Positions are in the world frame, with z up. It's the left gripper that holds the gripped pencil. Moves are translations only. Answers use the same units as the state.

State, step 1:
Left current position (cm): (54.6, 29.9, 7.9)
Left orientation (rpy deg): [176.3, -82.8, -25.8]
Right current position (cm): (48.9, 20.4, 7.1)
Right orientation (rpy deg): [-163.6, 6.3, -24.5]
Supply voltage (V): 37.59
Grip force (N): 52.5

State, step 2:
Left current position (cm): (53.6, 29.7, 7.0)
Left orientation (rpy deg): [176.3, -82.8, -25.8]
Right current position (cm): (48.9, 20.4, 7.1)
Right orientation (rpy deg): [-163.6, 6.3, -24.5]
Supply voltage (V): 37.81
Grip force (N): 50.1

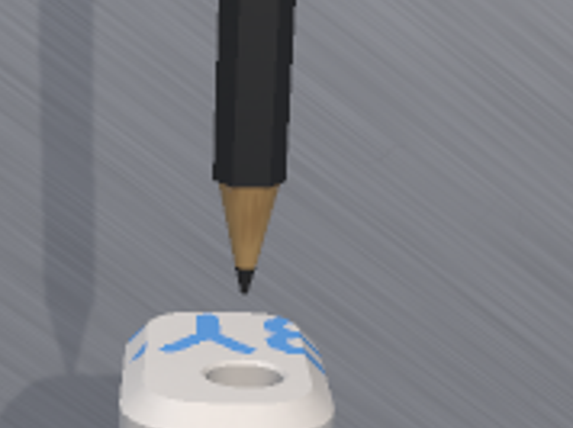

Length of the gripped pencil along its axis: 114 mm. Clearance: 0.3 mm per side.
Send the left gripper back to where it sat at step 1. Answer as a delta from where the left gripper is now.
(1.0, 0.2, 0.9)

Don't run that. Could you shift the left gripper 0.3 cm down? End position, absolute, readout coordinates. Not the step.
(53.6, 29.7, 6.7)
